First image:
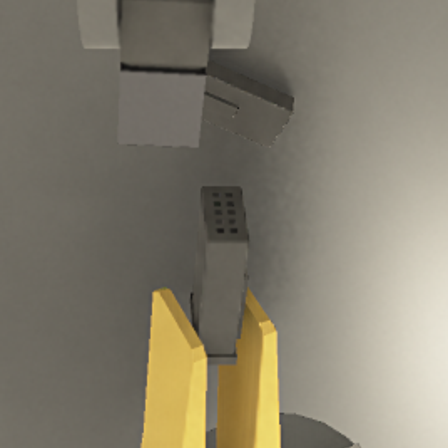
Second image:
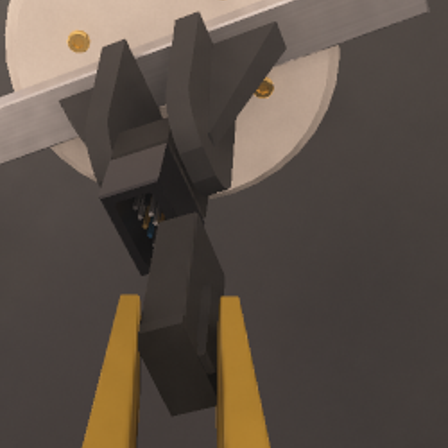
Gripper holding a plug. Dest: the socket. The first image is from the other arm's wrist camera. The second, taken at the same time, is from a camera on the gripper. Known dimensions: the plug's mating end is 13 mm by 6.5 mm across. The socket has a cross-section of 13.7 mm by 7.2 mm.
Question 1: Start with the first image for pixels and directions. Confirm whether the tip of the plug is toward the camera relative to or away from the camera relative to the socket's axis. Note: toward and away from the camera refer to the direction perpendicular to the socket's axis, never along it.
Toward
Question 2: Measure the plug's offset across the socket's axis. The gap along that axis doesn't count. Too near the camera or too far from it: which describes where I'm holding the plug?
Too near the camera.
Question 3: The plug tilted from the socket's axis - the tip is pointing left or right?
Left
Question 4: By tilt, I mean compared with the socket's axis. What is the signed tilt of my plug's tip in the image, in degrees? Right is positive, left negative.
-2°
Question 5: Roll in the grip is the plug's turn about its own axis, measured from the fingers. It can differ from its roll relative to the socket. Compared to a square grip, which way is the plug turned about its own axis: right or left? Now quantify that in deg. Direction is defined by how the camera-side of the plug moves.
Left, 22 degrees
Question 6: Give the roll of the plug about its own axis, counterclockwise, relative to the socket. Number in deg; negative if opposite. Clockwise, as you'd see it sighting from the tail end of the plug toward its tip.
-2
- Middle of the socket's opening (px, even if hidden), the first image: (158, 109)
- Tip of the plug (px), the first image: (224, 212)
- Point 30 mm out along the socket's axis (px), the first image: (148, 255)
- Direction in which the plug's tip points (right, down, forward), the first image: [0.03, -0.74, -0.67]
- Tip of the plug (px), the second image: (192, 250)
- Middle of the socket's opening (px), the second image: (149, 229)
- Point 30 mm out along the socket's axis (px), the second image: (122, 344)
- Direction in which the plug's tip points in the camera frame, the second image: [0.03, -0.56, 0.83]
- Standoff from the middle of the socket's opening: 16 mm
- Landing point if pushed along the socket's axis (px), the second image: (201, 194)
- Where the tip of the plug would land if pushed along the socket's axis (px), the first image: (236, 128)
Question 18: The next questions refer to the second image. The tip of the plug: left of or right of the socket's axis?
Right
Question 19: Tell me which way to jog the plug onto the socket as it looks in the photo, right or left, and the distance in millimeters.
Left, 7 millimeters
